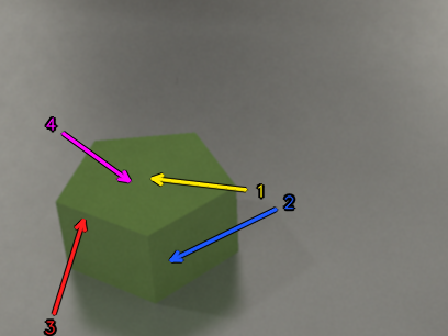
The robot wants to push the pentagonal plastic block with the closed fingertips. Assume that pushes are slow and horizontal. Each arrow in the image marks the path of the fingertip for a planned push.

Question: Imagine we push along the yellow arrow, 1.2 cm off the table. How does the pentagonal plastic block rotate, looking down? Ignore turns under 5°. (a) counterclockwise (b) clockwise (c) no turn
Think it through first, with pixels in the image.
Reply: The push goes from (245, 189) to (153, 178).
In the image, it goes mostly left.
The center of mass is at (150, 210). Projected to the push's height, it's at (151, 220).
The push's line passes above the center of mass.
Pushing left, above the center of mass, turns it counterclockwise.
Answer: a
